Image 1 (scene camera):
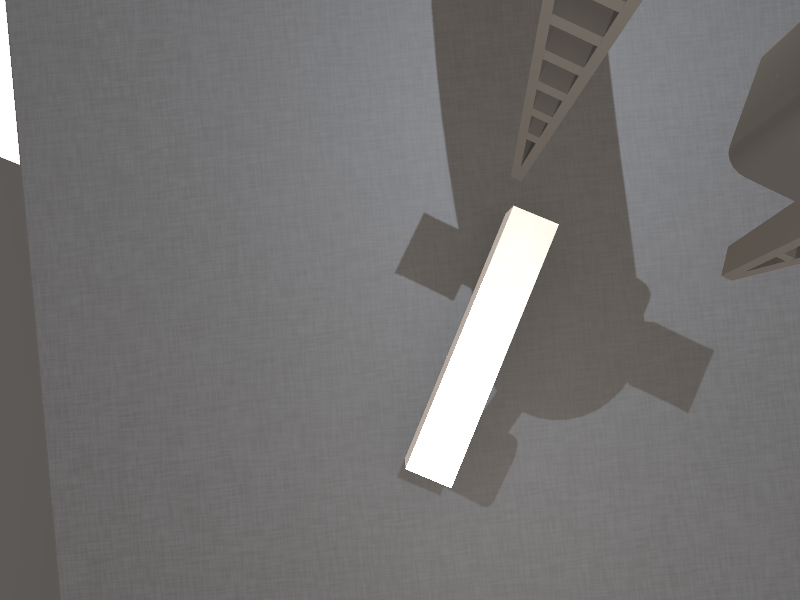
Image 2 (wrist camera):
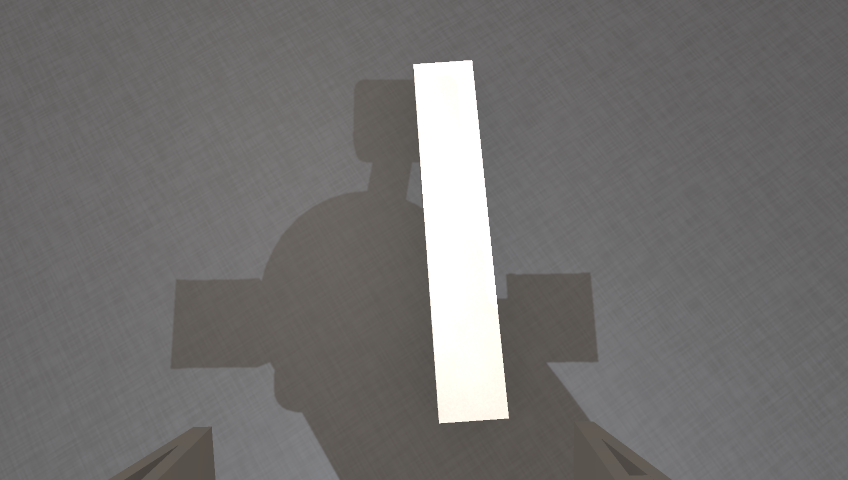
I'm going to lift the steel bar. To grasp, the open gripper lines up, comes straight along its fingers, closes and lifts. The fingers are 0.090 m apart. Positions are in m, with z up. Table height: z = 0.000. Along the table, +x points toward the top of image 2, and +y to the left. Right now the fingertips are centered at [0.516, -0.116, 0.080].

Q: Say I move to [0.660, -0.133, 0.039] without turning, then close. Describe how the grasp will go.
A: The fingers miss it, and close on air.

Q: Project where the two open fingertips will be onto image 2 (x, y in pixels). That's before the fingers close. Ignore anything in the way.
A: [336, 47] and [562, 42]

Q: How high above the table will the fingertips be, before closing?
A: 0.039 m
